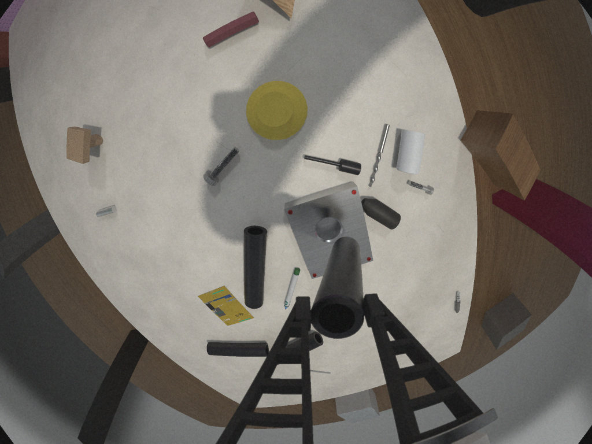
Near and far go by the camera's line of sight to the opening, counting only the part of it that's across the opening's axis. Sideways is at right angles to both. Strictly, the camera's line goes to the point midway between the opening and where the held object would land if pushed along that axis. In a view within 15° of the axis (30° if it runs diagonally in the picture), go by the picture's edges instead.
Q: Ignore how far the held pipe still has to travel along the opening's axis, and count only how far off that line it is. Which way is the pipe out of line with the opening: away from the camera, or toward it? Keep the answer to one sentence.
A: It is out of line away from the camera.
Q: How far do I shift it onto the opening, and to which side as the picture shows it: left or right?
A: 11.6 mm to the left
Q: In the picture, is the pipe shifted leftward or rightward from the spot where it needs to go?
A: It's shifted rightward.
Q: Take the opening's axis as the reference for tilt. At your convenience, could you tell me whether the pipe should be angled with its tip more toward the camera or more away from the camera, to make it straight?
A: Toward
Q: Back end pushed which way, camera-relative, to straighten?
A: Away from the camera.
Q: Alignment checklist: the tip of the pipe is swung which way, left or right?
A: right
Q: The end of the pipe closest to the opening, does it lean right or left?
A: It leans right.
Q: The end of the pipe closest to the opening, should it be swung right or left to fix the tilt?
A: It should be swung left.
